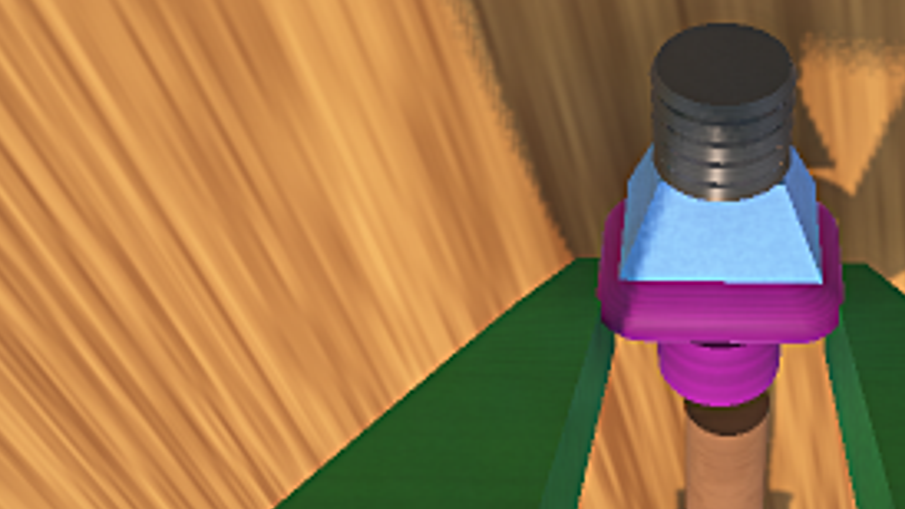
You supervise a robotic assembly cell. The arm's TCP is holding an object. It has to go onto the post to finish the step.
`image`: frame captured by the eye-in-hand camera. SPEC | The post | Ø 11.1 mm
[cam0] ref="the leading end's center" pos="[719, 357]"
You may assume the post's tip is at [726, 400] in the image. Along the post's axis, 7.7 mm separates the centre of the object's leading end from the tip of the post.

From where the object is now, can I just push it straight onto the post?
Not yet. Shift the object 1.1 mm to the right and 0.8 mm toward the viewer. Then guide it straight on.
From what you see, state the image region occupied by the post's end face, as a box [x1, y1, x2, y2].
[684, 366, 769, 435]
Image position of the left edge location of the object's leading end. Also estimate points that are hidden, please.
[658, 355]
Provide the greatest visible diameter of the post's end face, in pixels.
85
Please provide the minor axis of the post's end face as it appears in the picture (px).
70
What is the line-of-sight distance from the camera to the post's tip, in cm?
15.7 cm
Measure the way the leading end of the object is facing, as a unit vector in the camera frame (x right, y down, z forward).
[0.00, 0.76, 0.65]
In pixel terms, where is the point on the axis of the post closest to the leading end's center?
[727, 362]
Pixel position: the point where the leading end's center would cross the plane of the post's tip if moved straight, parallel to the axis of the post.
[718, 394]
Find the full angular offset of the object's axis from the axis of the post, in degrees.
0
